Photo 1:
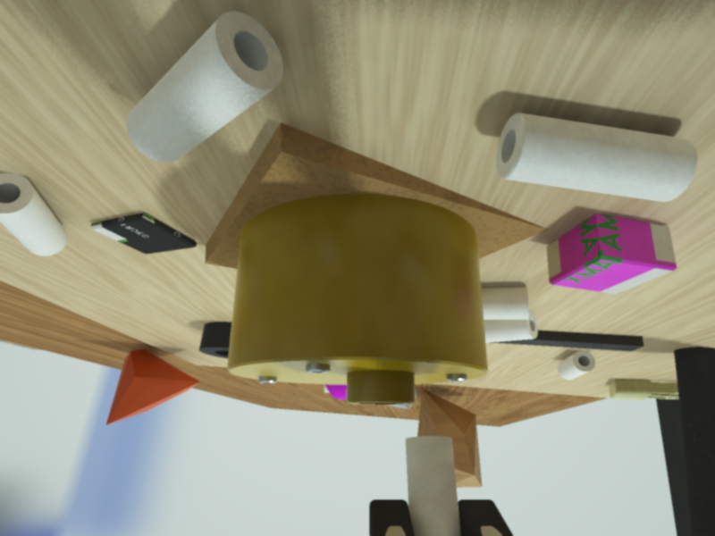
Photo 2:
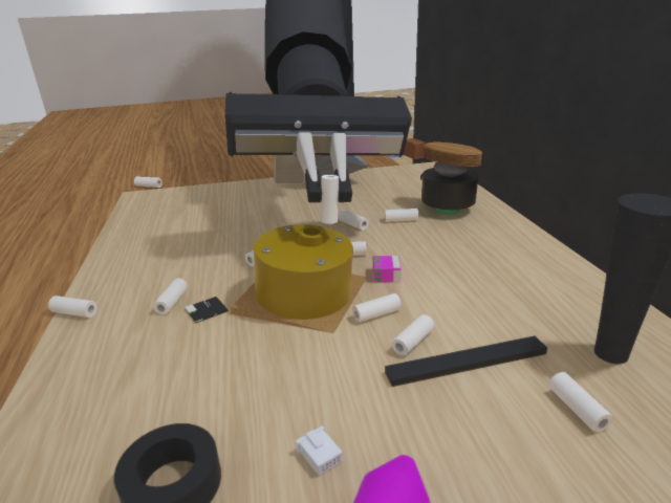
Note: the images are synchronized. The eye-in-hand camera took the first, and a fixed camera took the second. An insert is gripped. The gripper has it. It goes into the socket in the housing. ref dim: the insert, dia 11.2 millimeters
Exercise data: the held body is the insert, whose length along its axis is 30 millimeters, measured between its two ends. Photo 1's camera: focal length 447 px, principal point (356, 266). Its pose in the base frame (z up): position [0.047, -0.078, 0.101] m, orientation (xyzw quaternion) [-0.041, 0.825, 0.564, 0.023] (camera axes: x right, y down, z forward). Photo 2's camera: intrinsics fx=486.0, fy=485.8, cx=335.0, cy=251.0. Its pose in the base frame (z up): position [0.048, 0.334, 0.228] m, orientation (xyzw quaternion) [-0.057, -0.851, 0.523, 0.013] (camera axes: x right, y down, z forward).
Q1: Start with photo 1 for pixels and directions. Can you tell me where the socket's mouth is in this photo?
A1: (380, 403)
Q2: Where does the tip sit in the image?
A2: (428, 438)
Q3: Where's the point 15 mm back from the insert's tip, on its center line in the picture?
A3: (433, 509)
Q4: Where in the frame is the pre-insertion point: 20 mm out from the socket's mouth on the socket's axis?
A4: (381, 494)
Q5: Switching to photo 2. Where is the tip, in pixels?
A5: (329, 221)
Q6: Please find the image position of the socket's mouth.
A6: (311, 231)
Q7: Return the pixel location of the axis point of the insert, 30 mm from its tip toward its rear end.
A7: (330, 176)
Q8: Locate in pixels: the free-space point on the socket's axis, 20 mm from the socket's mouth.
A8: (312, 204)
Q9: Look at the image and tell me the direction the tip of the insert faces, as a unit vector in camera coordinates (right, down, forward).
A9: [-0.03, 0.94, 0.35]
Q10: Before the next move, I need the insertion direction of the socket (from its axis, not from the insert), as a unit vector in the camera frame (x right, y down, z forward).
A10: [-0.04, 0.88, 0.48]
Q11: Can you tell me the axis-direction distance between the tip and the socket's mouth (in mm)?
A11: 8 mm
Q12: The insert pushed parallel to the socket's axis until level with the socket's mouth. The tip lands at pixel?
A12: (328, 231)
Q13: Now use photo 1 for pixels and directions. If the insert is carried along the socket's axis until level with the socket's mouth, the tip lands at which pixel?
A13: (426, 404)
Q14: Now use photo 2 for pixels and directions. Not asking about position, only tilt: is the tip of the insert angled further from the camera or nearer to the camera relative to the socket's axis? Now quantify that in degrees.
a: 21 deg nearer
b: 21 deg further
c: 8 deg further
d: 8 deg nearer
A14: d
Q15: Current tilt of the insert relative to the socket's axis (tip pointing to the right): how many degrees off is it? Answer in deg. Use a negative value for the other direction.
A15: 1
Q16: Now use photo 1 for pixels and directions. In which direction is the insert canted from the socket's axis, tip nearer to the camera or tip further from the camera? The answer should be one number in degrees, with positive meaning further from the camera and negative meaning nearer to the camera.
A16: 8
